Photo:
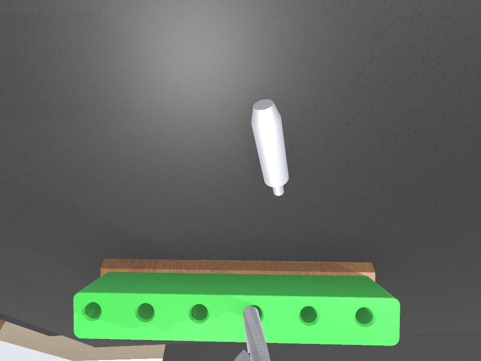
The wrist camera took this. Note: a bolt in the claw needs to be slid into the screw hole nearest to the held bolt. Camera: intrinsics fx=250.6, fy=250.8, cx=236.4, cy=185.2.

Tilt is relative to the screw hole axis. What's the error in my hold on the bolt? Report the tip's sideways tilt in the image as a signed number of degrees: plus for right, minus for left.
-5°
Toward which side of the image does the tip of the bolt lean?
Left
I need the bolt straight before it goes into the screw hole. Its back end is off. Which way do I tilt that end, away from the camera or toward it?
Toward the camera.
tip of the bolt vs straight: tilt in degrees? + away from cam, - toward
-2°
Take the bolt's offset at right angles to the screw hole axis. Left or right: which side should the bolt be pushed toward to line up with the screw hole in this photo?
right
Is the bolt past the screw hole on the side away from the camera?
No
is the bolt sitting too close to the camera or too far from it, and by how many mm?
too close to the camera, 2.6 mm
